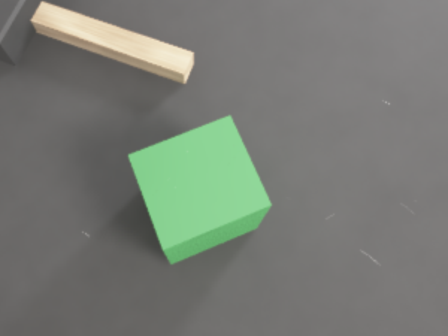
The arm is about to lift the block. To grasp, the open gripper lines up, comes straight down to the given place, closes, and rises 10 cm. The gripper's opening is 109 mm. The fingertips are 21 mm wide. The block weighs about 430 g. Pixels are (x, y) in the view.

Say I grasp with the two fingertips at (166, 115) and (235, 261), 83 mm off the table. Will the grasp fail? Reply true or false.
false
